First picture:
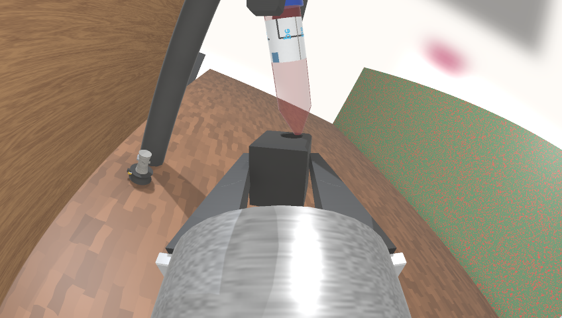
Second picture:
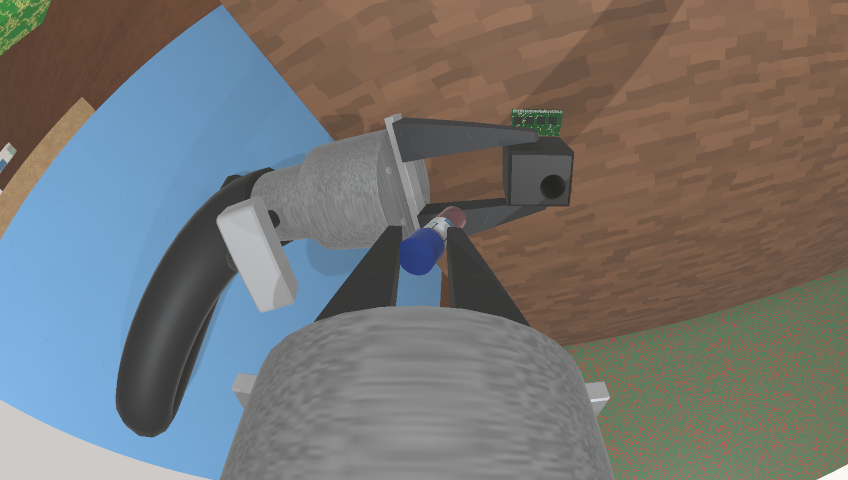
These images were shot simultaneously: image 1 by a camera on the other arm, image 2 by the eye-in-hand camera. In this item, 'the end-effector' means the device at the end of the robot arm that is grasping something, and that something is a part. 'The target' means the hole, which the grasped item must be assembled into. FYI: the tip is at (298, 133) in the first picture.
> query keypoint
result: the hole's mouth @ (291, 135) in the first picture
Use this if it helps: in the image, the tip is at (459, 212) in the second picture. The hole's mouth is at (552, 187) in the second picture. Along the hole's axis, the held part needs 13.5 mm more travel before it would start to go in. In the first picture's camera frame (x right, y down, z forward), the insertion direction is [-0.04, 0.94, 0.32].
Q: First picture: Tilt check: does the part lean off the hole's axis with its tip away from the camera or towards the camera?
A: away
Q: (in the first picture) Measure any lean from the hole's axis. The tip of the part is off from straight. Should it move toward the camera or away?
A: toward
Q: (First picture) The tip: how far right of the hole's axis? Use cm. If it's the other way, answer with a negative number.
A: 0.31
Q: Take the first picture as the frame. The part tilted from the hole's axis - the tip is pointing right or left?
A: right
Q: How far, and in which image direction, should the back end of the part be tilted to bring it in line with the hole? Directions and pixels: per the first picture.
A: 9° to the right
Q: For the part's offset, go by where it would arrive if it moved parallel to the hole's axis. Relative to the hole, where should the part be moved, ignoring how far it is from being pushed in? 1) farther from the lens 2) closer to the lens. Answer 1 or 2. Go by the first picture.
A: 1
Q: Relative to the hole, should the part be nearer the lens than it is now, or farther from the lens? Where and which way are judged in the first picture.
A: Farther
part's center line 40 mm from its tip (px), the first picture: (285, 33)
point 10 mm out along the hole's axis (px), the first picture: (292, 119)
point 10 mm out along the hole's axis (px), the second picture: (556, 193)
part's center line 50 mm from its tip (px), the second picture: (426, 246)
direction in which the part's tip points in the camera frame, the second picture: [0.36, -0.34, 0.87]
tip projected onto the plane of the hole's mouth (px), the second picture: (460, 202)
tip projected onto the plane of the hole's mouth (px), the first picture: (296, 164)
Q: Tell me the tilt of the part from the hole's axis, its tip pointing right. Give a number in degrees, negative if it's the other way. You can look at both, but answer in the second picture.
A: 12
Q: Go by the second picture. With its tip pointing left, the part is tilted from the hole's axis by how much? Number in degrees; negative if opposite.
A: -12
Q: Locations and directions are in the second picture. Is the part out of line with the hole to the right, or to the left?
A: left
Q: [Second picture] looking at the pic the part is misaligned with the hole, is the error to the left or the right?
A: to the left
